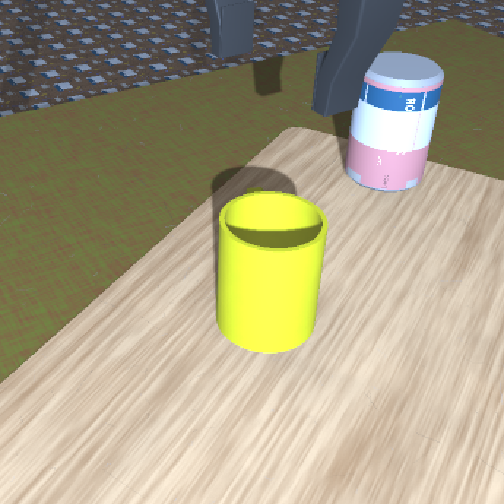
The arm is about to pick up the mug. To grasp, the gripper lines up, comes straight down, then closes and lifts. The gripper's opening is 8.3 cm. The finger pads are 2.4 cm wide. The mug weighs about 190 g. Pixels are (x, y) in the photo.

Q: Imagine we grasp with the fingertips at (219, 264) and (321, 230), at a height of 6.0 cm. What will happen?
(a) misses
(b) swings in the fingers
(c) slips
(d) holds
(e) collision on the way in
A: d
